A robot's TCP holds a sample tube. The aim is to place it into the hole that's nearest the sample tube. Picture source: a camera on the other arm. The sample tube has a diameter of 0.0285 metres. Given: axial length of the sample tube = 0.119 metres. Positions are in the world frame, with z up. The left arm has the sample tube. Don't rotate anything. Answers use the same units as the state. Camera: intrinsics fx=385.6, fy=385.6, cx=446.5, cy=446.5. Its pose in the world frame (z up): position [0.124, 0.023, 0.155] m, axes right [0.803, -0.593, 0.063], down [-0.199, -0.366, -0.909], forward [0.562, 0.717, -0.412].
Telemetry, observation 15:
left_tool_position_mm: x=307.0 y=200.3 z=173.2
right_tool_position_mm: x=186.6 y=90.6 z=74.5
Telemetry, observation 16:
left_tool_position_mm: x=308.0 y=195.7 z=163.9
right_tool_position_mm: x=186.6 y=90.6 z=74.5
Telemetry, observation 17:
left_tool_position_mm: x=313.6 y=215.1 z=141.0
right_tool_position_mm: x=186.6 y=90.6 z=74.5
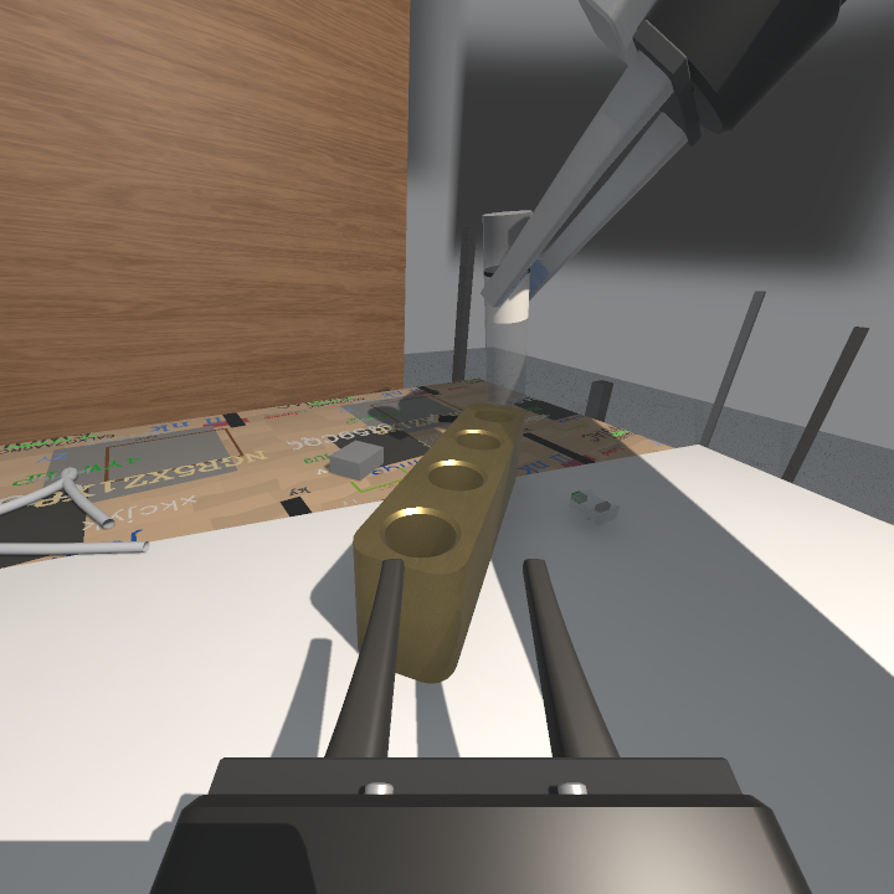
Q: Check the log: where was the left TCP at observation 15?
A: x=307.0 y=200.3 z=173.2
